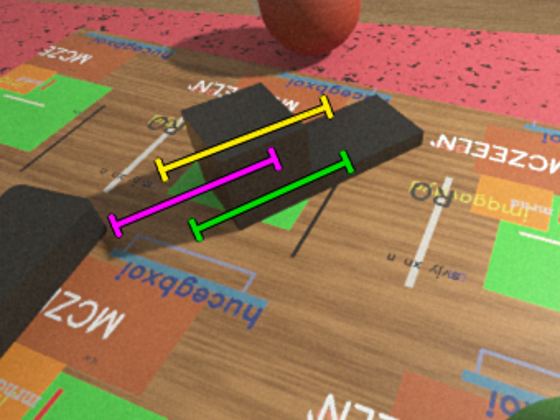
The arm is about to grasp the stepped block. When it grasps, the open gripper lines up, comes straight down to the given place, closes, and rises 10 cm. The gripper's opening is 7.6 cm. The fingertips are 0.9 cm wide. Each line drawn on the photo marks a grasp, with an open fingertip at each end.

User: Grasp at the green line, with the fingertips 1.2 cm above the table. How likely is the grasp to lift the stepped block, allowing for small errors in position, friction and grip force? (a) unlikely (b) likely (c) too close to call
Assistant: b
